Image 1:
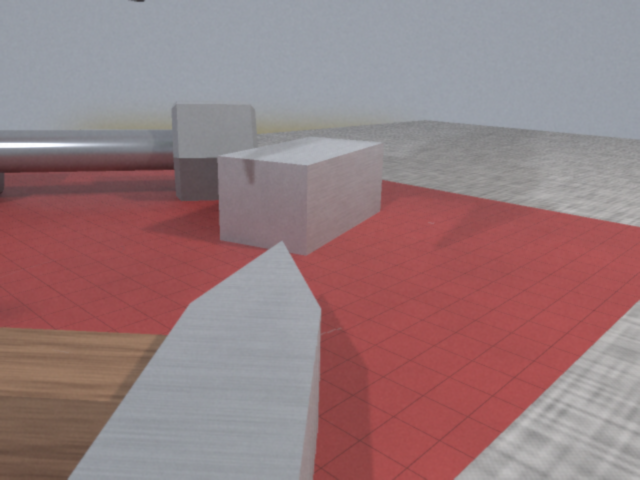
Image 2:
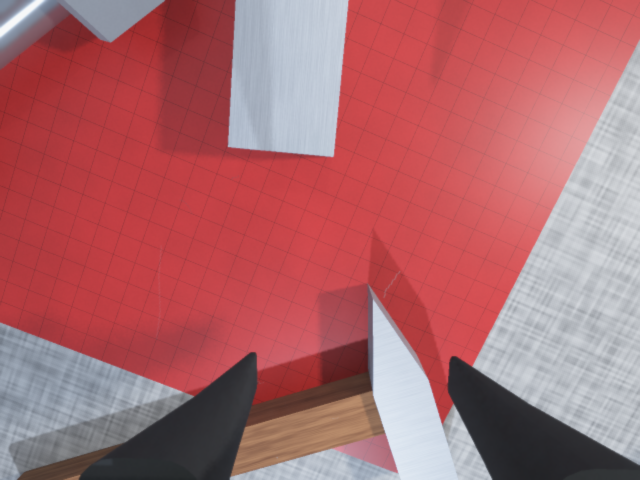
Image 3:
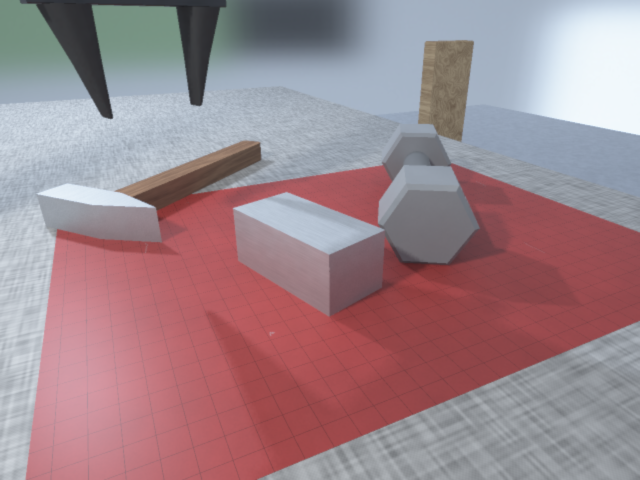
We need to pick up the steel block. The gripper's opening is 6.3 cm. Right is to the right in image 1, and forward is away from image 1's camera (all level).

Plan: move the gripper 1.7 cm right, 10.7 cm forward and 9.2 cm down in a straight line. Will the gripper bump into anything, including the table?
Yes
